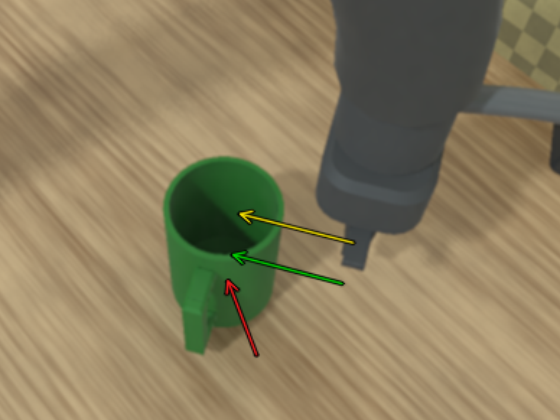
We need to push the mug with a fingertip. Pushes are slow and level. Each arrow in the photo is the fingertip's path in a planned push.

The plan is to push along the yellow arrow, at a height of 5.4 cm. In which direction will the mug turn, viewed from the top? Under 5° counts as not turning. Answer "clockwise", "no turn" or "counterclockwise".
counterclockwise
